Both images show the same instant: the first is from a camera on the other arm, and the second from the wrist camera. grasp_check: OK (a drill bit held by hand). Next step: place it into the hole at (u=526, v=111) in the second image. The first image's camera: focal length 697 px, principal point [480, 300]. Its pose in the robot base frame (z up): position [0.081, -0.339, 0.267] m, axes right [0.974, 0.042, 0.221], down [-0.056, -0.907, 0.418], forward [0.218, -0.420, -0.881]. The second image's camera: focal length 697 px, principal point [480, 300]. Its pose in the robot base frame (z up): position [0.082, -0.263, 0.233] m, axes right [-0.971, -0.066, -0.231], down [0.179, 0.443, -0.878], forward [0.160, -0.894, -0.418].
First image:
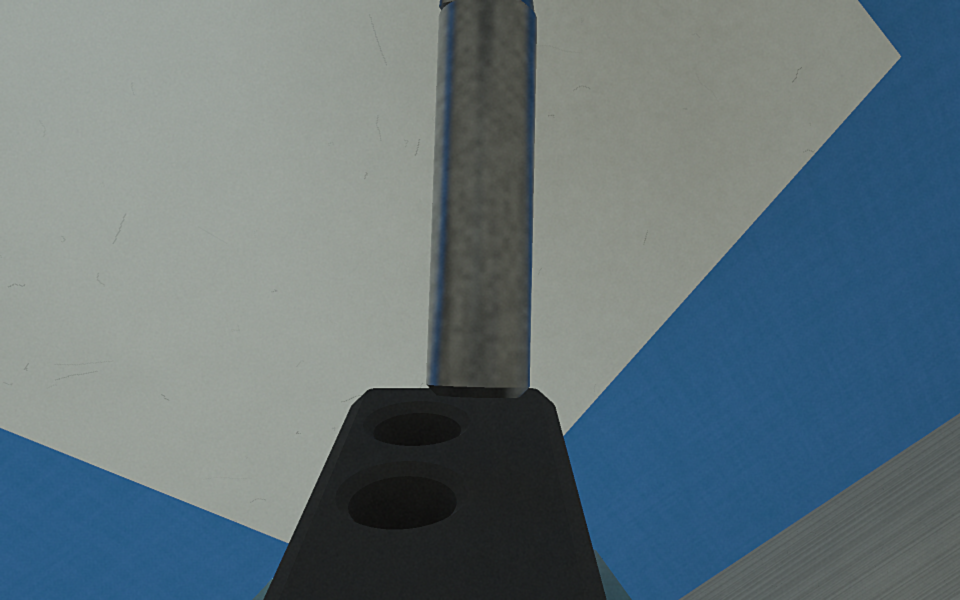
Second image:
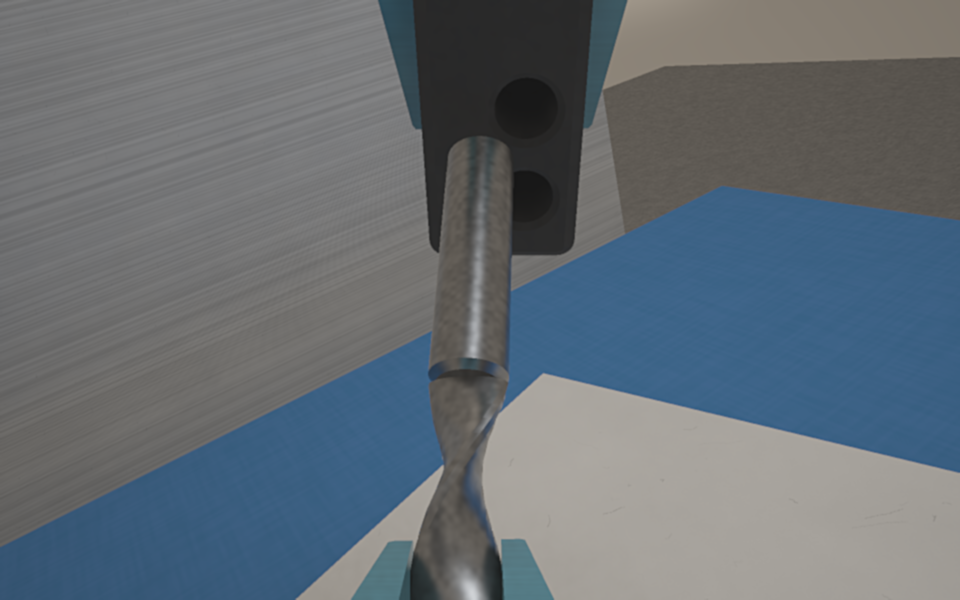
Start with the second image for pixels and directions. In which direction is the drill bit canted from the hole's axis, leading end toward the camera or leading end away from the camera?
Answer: toward
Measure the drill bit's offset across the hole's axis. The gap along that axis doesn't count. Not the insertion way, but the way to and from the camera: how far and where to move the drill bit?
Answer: 4 mm closer to the camera
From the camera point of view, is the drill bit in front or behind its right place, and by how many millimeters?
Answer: Behind, 4 mm
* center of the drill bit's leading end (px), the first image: [477, 396]
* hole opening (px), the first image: [402, 492]
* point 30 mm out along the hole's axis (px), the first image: [393, 204]
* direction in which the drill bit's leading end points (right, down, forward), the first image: [-0.03, 0.99, -0.10]
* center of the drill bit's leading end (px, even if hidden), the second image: [481, 155]
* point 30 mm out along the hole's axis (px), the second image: [532, 192]
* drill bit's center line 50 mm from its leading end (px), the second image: [465, 432]
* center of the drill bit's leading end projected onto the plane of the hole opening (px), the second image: [482, 134]
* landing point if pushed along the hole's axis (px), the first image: [477, 472]
